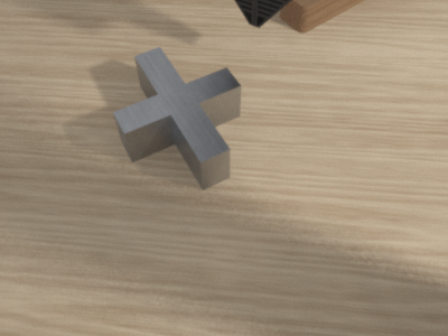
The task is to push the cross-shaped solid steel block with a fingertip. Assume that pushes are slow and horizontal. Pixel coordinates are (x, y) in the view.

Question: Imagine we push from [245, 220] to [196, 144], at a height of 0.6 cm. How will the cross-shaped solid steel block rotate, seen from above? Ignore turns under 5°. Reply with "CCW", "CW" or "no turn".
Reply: no turn
